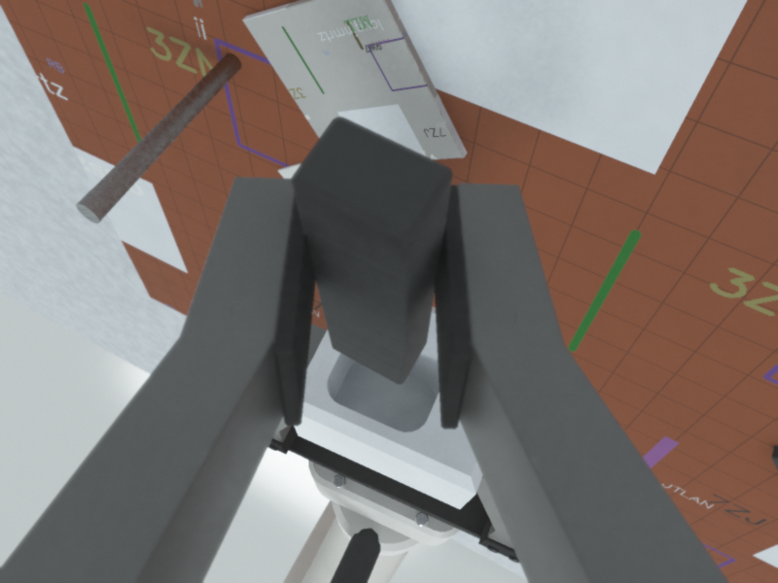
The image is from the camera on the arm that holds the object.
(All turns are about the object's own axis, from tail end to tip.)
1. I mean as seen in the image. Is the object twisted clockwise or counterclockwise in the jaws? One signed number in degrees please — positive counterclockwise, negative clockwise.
-28.6
